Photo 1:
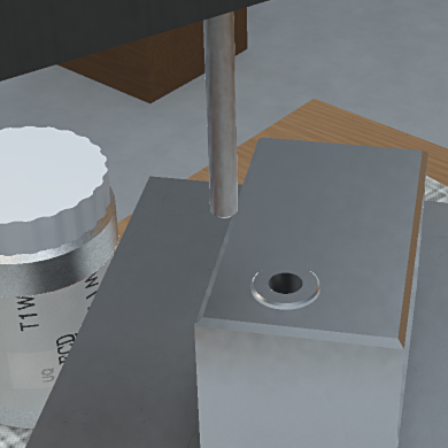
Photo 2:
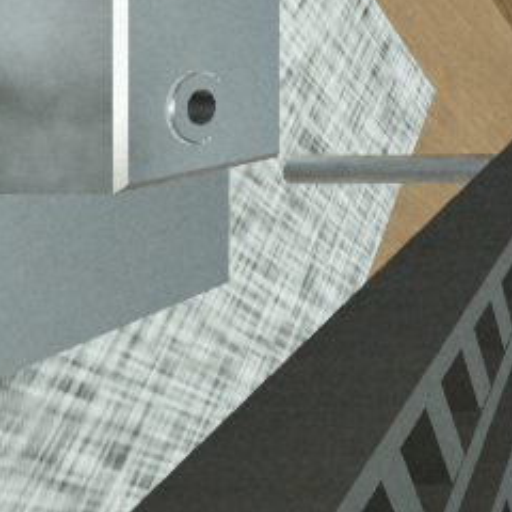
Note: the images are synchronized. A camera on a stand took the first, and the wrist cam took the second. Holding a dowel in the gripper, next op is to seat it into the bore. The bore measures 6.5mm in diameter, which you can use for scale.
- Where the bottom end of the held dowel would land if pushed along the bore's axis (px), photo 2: (158, 170)
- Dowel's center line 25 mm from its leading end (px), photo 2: (439, 168)
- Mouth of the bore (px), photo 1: (285, 283)
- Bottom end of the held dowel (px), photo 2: (288, 169)
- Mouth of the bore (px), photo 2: (201, 107)
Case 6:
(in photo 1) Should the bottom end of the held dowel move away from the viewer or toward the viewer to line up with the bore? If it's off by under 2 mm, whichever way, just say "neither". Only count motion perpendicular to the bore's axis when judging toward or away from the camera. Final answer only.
Away
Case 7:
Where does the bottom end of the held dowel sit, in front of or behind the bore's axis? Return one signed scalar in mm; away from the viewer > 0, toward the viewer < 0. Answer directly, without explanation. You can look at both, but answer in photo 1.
-8
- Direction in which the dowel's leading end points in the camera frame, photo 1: [0.02, 0.81, 0.58]
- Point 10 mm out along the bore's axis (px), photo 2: (258, 107)
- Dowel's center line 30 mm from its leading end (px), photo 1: (219, 55)
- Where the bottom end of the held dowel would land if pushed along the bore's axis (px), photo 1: (226, 309)
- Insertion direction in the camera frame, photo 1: [0.02, 0.81, 0.58]
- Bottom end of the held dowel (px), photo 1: (224, 212)
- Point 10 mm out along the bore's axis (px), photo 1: (285, 239)
